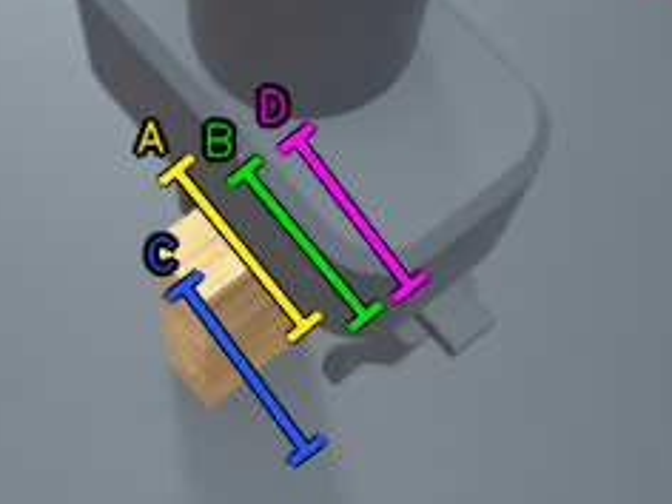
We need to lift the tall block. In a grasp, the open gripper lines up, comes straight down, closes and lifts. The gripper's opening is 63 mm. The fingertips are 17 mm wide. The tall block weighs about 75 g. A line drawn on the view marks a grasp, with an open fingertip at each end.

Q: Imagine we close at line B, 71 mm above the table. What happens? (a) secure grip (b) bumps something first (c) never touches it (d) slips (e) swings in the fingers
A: a
